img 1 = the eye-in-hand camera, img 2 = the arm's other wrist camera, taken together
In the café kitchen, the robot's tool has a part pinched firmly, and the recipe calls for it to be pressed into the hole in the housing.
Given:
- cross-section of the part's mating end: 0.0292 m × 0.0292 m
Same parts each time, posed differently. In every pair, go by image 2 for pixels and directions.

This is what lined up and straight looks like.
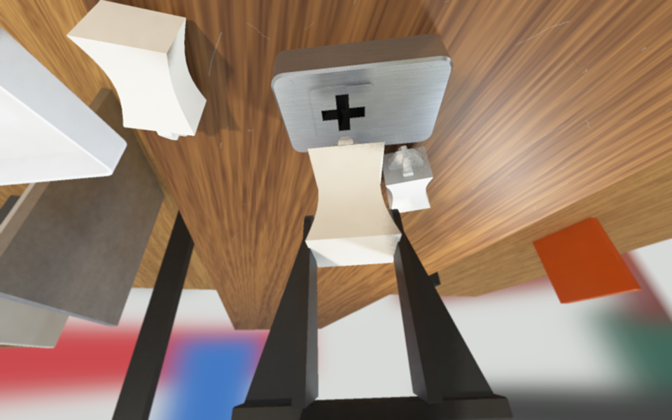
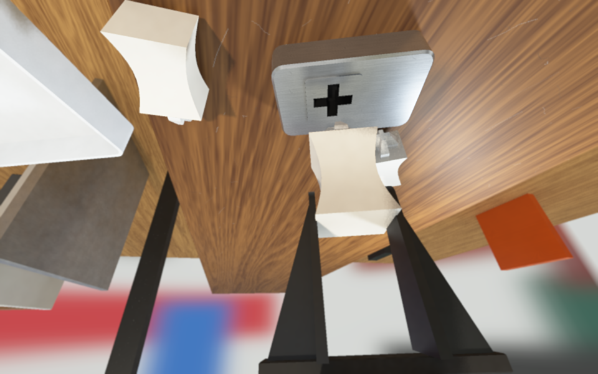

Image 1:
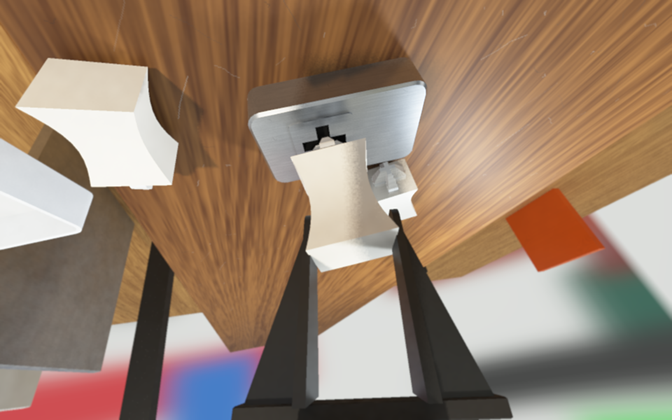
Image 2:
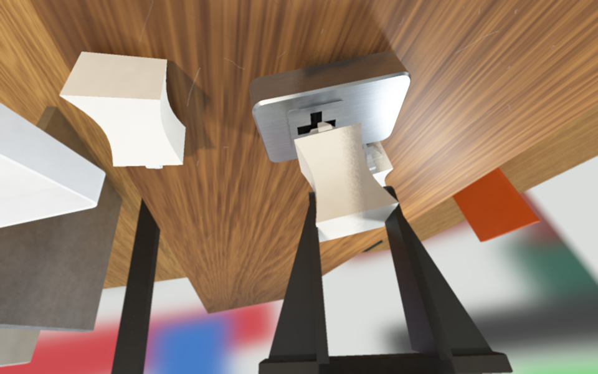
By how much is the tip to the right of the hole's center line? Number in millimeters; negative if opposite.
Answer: 2.5

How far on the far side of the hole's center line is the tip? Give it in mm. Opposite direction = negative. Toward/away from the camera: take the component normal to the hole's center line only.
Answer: -8.9
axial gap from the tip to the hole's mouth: 11.3 mm
